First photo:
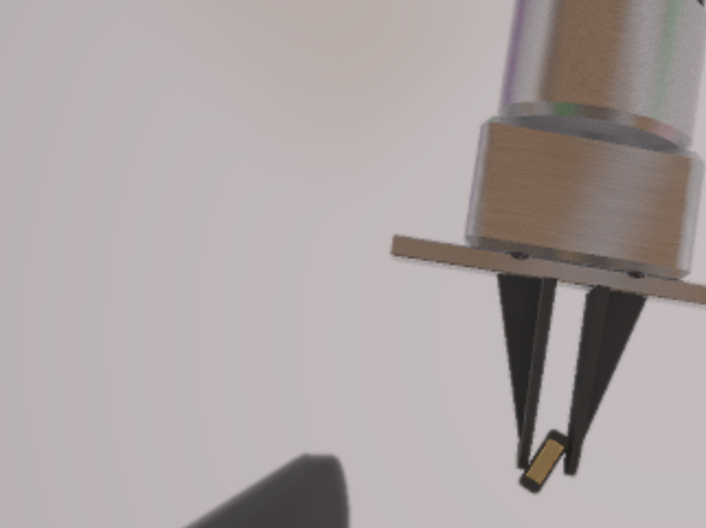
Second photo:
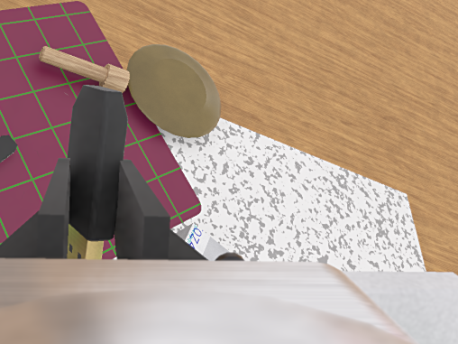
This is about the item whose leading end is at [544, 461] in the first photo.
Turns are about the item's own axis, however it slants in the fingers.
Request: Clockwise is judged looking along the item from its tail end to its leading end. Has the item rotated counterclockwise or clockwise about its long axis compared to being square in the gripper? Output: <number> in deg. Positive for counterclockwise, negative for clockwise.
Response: 24

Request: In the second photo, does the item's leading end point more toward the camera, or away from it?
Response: Away

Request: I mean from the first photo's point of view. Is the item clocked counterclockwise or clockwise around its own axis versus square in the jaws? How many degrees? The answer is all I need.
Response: 24 degrees clockwise

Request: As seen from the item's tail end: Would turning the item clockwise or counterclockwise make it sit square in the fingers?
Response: Clockwise

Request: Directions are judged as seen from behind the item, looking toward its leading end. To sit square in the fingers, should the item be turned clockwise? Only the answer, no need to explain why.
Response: Yes

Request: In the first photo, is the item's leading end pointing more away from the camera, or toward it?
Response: Toward
